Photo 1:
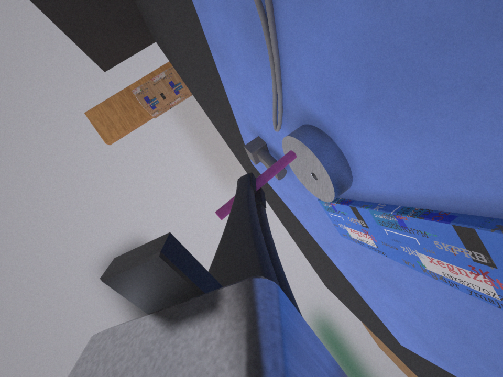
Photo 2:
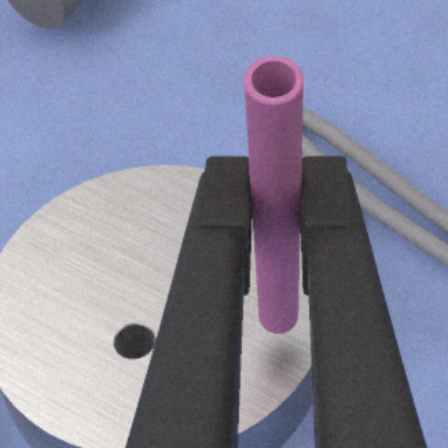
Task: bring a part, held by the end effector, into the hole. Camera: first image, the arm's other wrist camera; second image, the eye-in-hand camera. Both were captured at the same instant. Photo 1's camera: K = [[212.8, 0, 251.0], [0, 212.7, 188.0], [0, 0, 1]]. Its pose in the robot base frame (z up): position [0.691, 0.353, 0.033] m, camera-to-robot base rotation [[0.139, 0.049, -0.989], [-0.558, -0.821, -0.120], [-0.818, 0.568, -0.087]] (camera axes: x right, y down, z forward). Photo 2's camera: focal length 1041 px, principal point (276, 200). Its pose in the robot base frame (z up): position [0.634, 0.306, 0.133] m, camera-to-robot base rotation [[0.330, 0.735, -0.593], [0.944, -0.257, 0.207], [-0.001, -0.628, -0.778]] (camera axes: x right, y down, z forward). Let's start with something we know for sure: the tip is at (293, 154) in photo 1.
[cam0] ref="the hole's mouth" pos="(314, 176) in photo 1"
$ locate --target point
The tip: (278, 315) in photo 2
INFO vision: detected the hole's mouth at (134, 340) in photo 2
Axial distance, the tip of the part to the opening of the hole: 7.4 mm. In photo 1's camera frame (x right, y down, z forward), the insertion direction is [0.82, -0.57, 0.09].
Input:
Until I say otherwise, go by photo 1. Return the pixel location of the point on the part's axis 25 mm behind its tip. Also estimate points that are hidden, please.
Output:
(267, 175)

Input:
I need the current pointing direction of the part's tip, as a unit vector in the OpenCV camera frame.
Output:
[0.75, -0.62, 0.23]

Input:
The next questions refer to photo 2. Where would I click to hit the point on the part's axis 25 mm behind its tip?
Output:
(277, 250)

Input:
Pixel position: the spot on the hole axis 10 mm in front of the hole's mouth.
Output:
(128, 310)

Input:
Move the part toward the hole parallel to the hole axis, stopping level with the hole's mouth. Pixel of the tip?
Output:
(278, 337)

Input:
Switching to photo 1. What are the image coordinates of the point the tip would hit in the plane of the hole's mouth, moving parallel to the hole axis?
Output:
(301, 148)

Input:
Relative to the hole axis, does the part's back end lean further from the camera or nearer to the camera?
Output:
Nearer

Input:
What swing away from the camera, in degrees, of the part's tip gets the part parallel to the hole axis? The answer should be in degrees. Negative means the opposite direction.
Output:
-8

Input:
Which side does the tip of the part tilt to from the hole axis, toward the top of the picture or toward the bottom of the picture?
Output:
Up

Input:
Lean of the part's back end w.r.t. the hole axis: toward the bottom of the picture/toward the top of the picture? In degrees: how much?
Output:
5° down

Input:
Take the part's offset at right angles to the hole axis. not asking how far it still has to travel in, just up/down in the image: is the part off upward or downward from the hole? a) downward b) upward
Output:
b

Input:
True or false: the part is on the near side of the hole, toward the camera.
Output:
True

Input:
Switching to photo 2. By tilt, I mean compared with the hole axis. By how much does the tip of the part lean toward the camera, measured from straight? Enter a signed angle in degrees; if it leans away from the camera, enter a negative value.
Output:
-9°

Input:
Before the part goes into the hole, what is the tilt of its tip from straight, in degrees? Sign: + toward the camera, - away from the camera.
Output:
-9°
